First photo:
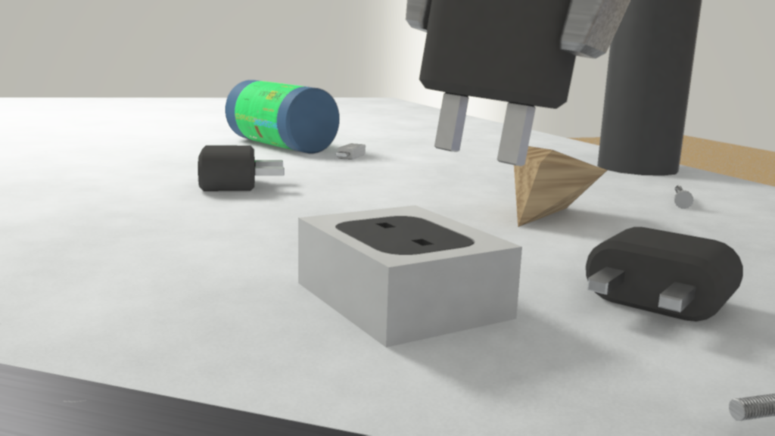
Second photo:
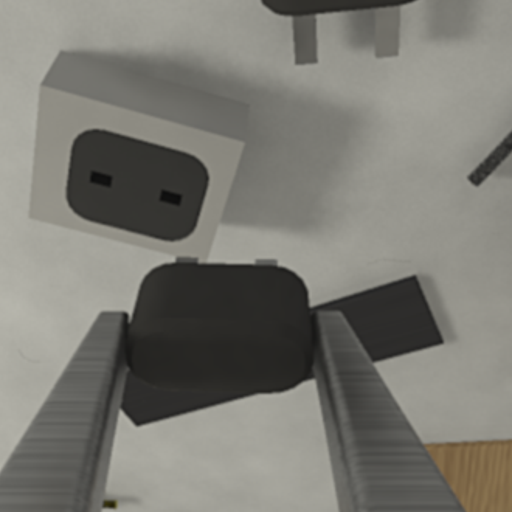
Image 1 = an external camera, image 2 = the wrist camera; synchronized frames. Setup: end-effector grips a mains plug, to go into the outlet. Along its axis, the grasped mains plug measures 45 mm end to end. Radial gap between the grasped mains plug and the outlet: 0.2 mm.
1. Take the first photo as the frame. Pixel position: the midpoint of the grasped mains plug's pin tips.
[477, 156]

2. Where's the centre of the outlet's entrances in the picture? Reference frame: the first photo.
[403, 233]

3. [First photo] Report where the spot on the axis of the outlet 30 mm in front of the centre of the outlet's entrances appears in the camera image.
[406, 139]

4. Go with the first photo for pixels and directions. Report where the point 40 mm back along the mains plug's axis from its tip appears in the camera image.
[504, 8]

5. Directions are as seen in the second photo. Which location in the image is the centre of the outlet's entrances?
[136, 188]

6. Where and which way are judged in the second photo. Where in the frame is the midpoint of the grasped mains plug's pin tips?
[226, 263]

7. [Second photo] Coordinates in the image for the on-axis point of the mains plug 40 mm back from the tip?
[219, 349]

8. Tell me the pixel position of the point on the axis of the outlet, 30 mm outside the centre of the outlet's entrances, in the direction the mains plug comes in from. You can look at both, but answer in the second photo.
[117, 248]

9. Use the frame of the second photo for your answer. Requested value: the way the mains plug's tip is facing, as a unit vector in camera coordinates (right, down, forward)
[0.05, -0.58, 0.81]

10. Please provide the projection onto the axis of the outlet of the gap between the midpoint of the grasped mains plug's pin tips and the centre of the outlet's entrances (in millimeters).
29.1 mm

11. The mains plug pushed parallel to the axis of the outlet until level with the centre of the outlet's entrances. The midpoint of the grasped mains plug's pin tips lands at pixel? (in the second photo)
[234, 204]

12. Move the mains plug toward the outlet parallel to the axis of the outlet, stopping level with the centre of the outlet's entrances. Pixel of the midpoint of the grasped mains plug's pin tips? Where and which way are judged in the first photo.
[470, 258]

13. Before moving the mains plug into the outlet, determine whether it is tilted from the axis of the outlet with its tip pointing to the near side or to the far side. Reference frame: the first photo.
Near side

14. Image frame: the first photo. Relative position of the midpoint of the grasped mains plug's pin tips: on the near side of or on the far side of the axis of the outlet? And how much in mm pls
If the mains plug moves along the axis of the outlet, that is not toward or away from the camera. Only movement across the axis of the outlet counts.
Near side, 22.7 mm

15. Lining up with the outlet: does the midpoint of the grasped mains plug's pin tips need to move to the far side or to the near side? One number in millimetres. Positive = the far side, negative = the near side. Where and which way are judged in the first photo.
22.7

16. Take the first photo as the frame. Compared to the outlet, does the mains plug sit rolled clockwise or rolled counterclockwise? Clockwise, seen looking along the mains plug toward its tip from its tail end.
Counterclockwise

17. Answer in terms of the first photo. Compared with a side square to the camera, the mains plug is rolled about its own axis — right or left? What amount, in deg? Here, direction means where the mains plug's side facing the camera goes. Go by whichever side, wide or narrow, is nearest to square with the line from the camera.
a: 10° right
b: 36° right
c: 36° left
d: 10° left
c

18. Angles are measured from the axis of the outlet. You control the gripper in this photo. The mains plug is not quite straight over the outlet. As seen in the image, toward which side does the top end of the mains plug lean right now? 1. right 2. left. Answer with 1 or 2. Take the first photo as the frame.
1

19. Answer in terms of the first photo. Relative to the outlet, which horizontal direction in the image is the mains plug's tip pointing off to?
Left

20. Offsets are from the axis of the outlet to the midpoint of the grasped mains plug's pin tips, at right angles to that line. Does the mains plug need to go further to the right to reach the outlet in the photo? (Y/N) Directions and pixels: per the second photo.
N

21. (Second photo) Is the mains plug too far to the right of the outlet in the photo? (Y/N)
Y
